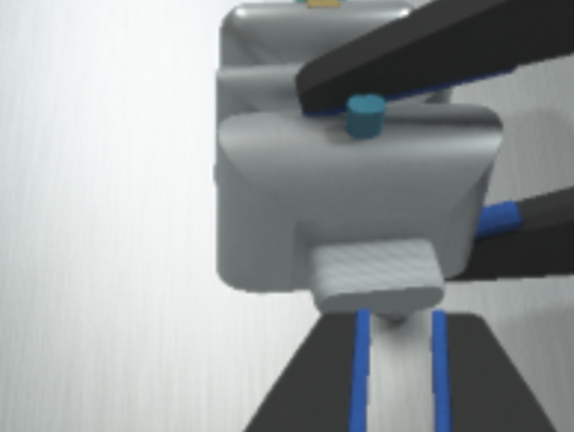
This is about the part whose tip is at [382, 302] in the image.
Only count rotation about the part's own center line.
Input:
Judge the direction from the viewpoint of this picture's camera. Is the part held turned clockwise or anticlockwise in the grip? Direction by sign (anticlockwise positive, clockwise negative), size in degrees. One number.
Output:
-14
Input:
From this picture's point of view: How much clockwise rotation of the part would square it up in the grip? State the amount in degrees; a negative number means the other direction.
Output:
-14
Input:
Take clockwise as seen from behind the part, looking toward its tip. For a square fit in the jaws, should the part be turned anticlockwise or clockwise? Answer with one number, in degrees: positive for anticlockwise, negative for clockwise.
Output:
-14
